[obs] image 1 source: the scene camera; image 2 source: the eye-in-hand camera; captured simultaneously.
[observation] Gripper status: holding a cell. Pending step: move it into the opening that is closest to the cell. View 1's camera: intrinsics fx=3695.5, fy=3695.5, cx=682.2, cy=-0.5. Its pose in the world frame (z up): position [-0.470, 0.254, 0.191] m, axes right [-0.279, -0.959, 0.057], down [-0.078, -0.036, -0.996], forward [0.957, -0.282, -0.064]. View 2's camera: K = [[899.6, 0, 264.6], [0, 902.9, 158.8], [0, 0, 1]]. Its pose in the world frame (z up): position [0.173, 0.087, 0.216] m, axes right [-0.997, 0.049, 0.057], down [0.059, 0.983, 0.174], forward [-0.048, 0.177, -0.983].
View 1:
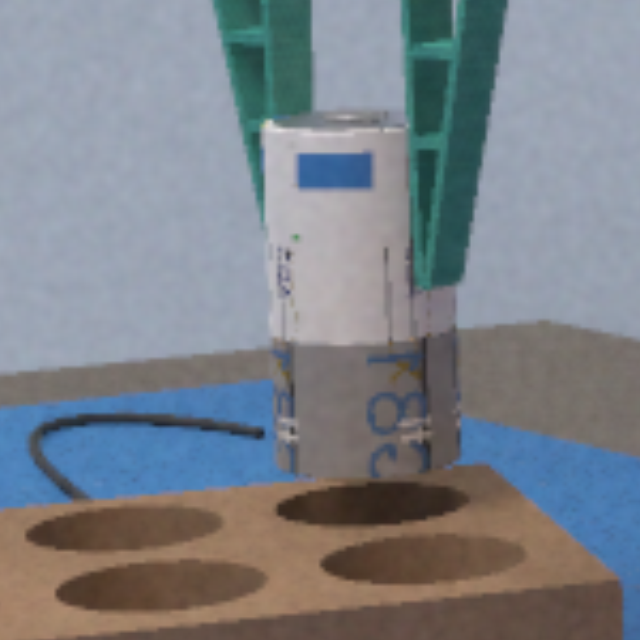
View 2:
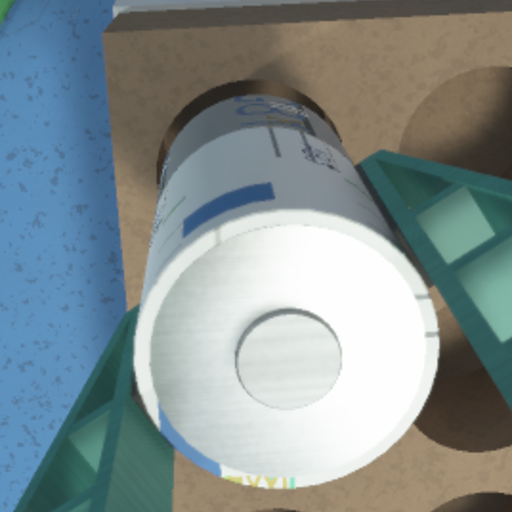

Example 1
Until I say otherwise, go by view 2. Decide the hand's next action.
It's lined up and straight, so slide it straight in.
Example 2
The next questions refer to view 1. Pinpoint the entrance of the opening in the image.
(372, 504)
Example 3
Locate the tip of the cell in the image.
(369, 460)
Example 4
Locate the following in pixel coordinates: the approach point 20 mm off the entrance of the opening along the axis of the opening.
(367, 393)
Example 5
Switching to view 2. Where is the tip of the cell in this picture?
(256, 188)
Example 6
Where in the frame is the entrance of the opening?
(252, 173)
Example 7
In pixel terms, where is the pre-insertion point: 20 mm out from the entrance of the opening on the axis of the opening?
(258, 209)
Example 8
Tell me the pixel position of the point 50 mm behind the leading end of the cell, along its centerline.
(280, 312)
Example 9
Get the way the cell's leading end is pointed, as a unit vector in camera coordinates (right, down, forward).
[-0.06, -0.26, 0.96]
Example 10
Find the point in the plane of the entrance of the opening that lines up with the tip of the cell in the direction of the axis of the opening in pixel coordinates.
(254, 175)
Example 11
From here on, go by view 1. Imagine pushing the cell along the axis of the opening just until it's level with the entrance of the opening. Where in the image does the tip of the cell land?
(371, 504)
